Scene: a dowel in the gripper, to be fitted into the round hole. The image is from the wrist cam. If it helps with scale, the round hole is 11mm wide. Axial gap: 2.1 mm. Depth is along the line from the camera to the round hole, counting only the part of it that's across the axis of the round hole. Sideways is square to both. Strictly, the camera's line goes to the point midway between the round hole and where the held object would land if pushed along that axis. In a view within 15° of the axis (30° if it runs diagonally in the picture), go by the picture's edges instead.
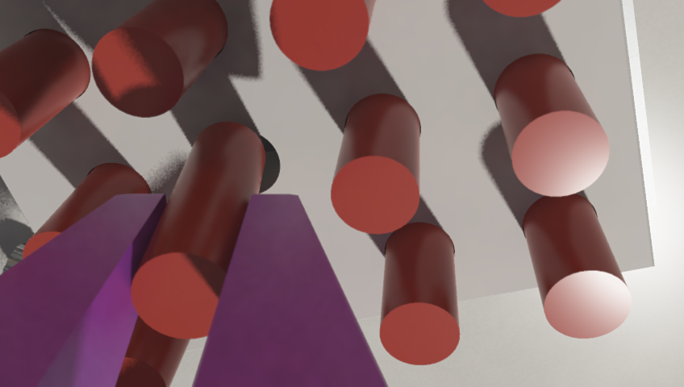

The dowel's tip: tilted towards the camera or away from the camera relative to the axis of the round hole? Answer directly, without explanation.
Away

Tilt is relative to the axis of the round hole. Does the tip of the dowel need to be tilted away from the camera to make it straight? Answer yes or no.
no

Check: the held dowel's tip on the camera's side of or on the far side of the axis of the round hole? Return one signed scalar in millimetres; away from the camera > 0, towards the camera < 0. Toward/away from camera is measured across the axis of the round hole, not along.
-1.2

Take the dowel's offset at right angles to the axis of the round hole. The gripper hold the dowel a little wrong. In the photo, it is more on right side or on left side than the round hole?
Left side

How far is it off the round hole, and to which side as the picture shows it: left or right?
2.5 mm to the left

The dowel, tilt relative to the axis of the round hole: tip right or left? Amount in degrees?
Left, 5°

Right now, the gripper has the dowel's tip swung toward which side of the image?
Left

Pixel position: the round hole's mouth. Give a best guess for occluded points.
x=244, y=163

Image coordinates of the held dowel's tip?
x=229, y=155

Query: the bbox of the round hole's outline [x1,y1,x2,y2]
[208, 130, 280, 194]

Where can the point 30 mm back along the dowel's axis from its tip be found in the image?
x=193, y=266

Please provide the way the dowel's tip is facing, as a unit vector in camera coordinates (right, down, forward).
[-0.02, -0.45, 0.89]

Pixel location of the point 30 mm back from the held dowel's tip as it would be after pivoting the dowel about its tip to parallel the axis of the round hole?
x=163, y=273

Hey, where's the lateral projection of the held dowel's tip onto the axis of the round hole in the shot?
x=241, y=169
